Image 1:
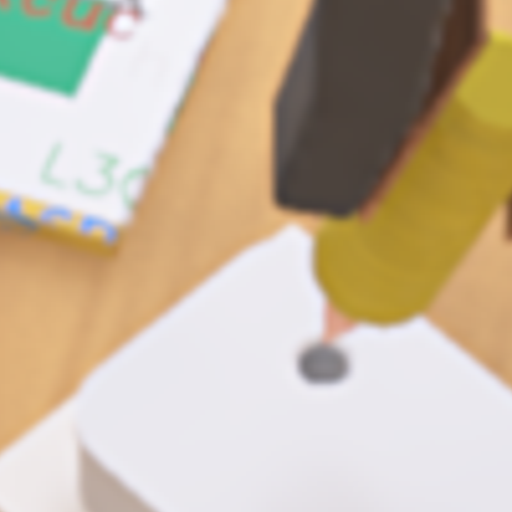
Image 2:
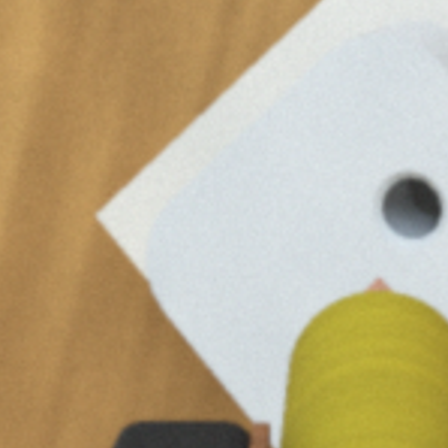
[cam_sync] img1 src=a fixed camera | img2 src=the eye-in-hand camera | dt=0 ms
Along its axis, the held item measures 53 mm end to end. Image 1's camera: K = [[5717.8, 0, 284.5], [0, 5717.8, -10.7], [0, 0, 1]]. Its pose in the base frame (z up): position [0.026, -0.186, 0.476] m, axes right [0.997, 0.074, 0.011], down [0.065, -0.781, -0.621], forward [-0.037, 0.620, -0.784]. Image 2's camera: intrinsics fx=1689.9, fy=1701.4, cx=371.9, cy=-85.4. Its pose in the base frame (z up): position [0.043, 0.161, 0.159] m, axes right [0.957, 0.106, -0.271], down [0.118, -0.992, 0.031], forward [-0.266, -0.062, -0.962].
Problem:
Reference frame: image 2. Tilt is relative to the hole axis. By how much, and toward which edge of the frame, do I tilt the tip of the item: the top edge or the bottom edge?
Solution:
9° toward the bottom edge

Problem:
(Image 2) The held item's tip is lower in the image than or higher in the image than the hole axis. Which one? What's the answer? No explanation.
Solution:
Lower

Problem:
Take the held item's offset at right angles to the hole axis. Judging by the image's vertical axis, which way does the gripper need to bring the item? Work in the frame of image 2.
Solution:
Up

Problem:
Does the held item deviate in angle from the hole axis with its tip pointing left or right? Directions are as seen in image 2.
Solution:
Left

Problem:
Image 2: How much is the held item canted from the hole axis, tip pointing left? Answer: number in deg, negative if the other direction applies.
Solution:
15
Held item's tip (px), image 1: (324, 340)
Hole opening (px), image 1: (323, 361)
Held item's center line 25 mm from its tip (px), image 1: (402, 225)
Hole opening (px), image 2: (409, 210)
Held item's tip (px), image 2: (379, 281)
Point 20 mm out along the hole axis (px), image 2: (341, 265)
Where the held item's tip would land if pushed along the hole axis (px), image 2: (407, 255)
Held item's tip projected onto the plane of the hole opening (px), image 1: (322, 394)

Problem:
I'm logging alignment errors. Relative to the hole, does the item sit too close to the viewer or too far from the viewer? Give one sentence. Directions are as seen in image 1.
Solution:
It sits too close to the viewer.

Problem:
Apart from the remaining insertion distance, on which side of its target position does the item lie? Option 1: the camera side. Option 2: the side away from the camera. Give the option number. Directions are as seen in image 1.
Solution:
1
